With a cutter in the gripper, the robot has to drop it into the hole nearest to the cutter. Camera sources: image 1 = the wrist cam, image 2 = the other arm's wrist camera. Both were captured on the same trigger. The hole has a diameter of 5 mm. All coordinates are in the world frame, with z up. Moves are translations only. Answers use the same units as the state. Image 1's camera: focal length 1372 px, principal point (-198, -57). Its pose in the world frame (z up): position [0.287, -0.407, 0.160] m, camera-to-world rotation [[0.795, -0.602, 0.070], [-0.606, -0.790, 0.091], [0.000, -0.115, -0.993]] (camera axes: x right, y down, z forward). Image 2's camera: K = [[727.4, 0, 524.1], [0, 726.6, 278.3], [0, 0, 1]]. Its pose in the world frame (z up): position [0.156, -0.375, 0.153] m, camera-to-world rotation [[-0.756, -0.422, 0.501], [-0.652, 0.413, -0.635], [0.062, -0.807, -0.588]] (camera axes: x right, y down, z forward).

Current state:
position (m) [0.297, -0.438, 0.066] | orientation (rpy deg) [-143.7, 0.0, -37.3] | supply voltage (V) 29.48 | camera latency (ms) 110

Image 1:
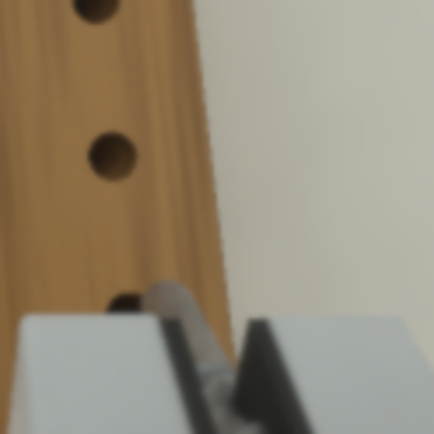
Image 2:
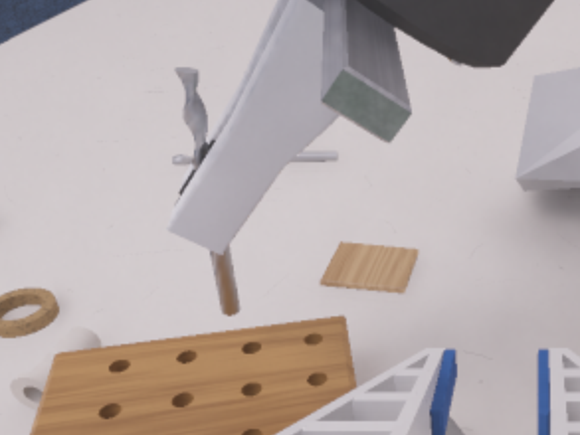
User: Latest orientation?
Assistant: [-143.7, 0.0, -37.3]
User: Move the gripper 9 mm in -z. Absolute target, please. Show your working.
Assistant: Now at [0.297, -0.438, 0.066]
Move by [0.000, 0.000, -0.009]
x: 0.297 + 0.000 = 0.297
y: -0.438 + 0.000 = -0.438
z: 0.066 - 0.009 = 0.057
=> [0.297, -0.438, 0.057]
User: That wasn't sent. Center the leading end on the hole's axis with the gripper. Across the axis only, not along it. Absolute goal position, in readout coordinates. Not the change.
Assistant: [0.295, -0.440, 0.066]
